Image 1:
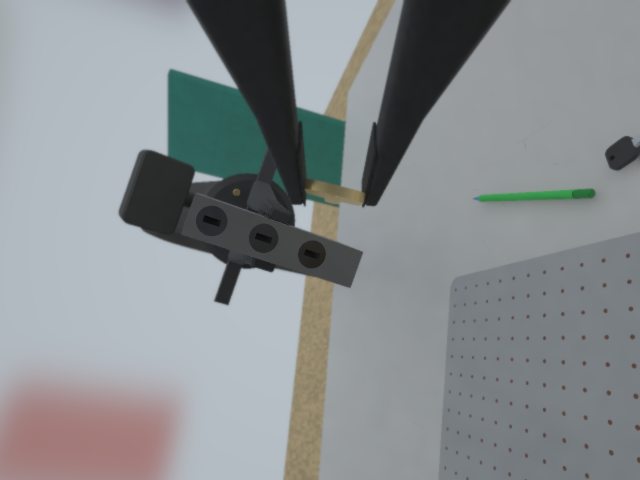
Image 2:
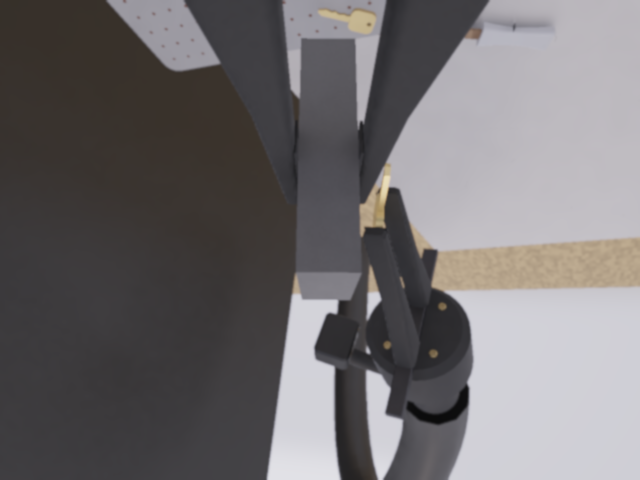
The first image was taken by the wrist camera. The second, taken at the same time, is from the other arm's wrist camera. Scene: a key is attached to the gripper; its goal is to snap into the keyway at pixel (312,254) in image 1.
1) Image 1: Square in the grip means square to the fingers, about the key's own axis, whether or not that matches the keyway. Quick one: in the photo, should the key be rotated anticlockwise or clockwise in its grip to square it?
It should be rotated anticlockwise in its grip.
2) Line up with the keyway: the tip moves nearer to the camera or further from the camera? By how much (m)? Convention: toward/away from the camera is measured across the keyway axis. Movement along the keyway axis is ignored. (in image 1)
nearer, 0.0012 m
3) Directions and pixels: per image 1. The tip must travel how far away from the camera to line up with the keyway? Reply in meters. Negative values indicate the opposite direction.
-0.0012
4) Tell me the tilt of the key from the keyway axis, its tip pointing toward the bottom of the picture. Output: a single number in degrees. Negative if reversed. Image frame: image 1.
0.6
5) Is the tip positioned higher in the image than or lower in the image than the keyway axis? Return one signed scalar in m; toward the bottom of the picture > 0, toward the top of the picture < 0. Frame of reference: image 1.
-0.0252
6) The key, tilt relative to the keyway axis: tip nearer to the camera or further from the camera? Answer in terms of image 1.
further
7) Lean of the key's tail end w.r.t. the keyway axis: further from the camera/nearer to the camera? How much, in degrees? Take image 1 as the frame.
nearer, 16.7 deg
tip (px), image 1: (332, 201)
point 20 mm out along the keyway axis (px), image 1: (324, 261)
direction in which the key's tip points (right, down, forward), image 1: [0.01, -0.02, 1.00]
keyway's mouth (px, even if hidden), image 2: (326, 164)
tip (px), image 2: (388, 165)
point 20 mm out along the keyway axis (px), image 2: (325, 185)
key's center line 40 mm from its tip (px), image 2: (377, 223)
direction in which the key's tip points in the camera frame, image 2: [0.00, -0.56, -0.83]
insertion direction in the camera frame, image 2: [0.00, -0.30, -0.95]
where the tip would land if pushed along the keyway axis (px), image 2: (388, 163)
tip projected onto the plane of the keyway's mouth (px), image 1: (332, 201)
